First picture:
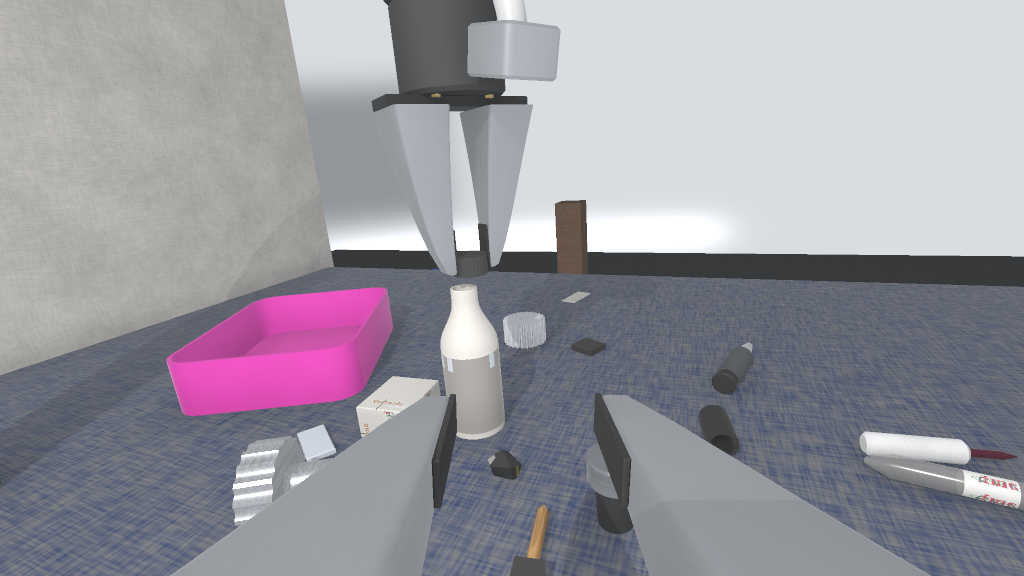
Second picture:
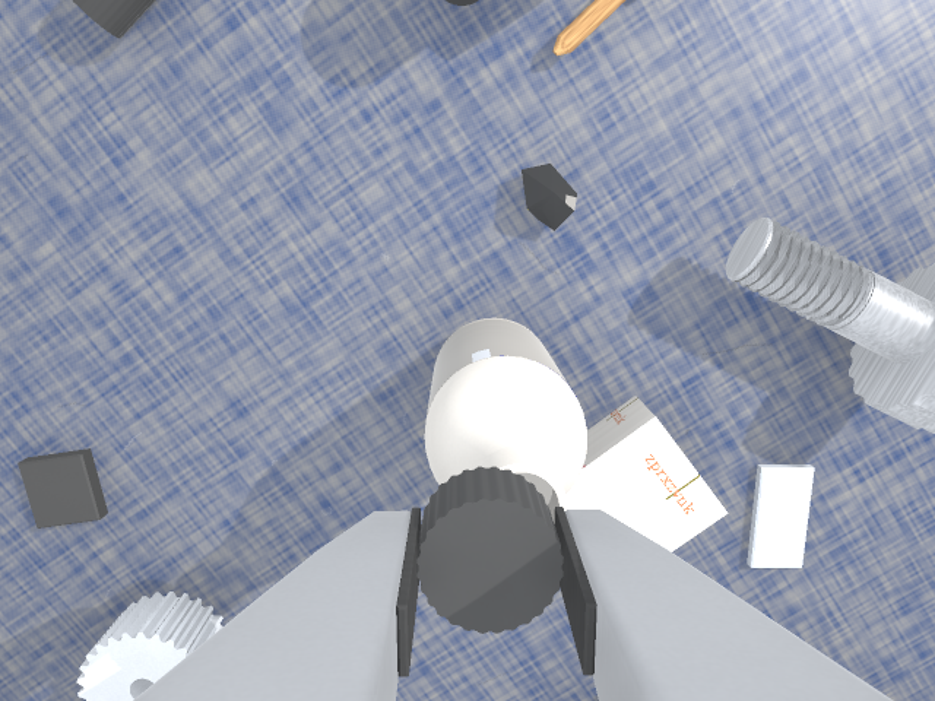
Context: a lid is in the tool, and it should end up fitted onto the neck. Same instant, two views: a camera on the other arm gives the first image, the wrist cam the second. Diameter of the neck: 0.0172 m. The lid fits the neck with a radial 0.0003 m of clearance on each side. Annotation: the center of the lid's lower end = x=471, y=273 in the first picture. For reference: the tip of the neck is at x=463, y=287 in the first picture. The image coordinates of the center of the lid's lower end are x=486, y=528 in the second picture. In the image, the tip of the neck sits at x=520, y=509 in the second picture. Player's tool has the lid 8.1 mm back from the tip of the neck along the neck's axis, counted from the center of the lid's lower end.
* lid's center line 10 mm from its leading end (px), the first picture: x=469, y=258
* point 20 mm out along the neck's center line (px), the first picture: x=460, y=257
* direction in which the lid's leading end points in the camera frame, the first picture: [0.07, 0.96, 0.28]
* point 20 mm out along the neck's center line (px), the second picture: x=532, y=566
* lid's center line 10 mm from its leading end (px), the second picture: x=489, y=558
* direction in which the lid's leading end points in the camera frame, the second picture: [-0.02, -0.20, 0.98]
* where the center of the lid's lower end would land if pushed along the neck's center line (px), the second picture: x=484, y=507
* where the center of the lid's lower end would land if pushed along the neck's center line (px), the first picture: x=472, y=285
